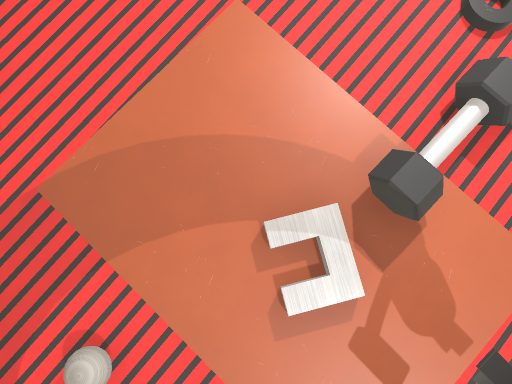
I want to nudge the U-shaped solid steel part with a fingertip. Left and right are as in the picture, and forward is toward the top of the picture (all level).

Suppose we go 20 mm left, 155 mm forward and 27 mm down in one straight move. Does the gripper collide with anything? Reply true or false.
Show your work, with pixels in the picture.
Path of the gripper's tip: (478, 377) to (432, 219)
Height above the table: 42 mm to 15 mm
Nothing is in the way.
Answer: false
